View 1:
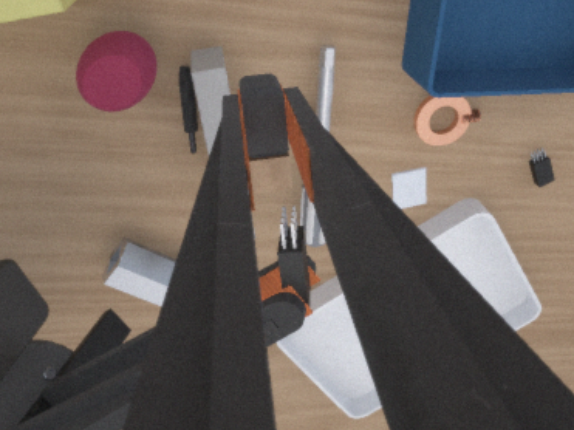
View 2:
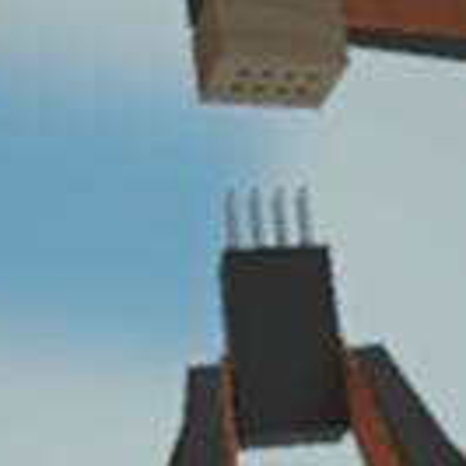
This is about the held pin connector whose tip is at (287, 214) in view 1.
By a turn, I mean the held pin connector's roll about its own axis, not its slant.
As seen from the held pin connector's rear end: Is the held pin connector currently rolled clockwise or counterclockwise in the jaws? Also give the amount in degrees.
Clockwise, 8 degrees
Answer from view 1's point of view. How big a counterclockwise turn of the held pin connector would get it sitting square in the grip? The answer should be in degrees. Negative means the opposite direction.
-8
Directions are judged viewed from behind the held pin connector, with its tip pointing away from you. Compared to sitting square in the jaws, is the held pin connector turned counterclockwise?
No
